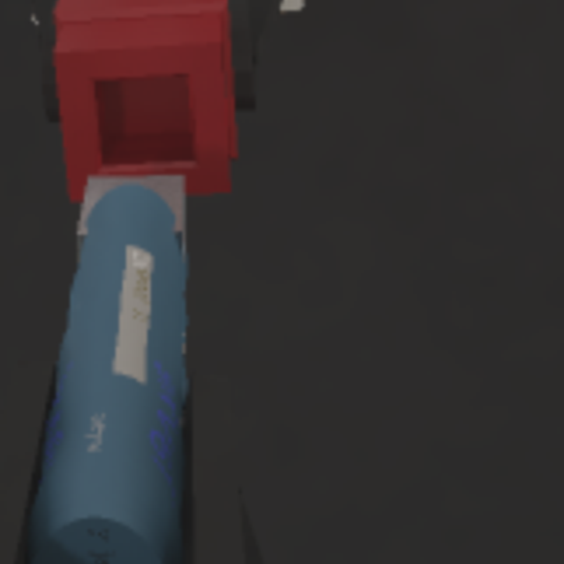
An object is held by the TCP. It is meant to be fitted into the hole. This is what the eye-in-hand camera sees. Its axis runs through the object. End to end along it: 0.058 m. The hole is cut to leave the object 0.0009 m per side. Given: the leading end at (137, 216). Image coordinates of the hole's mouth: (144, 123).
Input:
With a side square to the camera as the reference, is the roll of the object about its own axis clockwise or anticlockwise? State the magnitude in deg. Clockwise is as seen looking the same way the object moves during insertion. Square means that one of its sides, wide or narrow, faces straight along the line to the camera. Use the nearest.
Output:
Anticlockwise, 7°
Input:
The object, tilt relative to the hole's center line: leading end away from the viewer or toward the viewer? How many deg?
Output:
0°
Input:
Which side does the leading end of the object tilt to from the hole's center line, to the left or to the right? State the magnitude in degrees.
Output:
0°
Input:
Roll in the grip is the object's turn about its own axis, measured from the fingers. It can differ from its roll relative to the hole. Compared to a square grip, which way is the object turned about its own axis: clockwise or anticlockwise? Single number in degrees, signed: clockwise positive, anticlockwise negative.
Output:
-7
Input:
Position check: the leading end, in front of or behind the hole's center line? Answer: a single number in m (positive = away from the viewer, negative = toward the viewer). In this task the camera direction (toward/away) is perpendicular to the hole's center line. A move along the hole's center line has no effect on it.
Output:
0.0028
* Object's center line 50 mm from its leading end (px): (107, 539)
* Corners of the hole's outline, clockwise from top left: (93, 83), (187, 77), (193, 163), (101, 168)
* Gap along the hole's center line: 0.0208 m
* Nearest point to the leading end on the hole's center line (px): (136, 197)
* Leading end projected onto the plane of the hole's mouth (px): (144, 140)
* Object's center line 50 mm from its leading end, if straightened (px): (107, 539)
